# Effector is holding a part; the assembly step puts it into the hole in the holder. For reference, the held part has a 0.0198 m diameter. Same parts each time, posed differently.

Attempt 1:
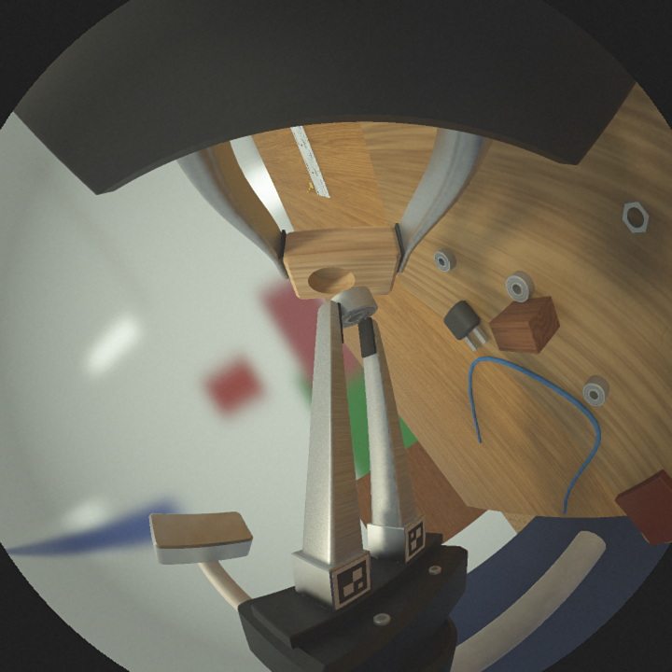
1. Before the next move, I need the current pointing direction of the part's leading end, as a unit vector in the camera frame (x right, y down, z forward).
[-0.38, -0.89, 0.26]

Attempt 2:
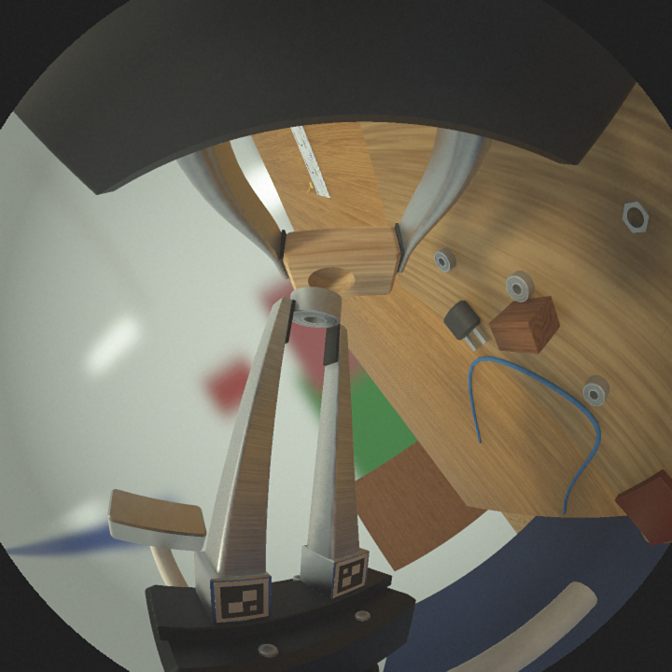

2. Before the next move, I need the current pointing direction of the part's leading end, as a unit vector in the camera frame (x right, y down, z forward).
[0.08, -0.96, 0.25]

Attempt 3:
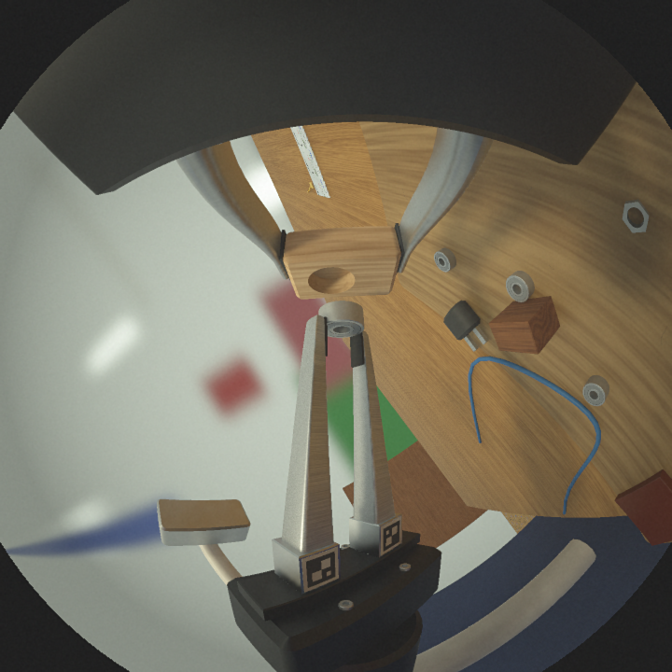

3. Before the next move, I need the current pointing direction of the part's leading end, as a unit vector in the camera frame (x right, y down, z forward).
[-0.02, -0.93, 0.36]

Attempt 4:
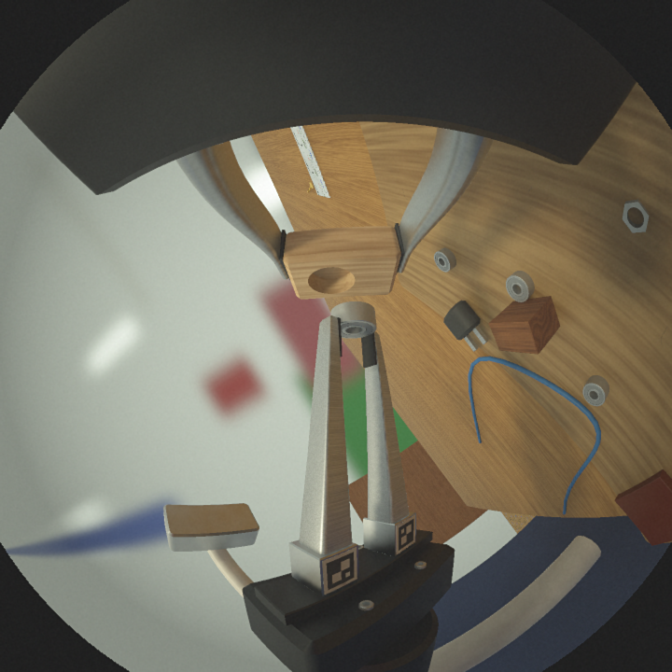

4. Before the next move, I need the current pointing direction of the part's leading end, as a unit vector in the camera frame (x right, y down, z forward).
[-0.04, -0.93, 0.37]

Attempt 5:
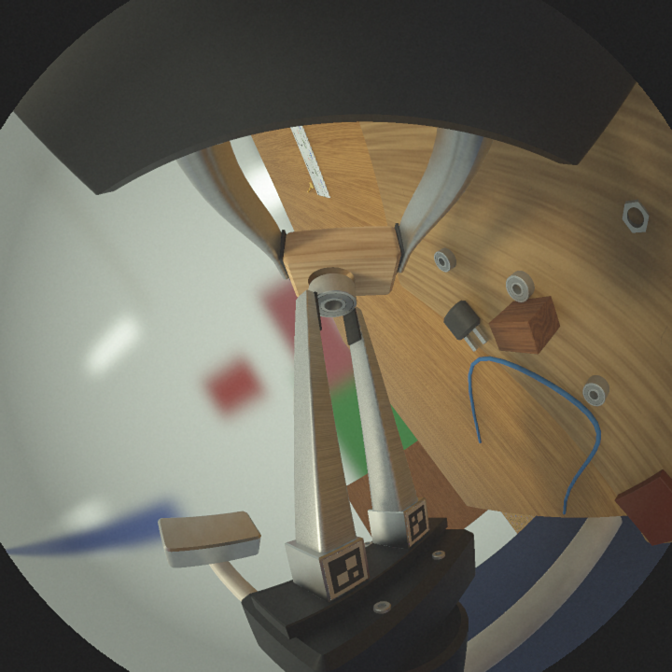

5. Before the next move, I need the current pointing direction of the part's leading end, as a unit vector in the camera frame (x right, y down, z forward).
[-0.09, -0.89, 0.44]
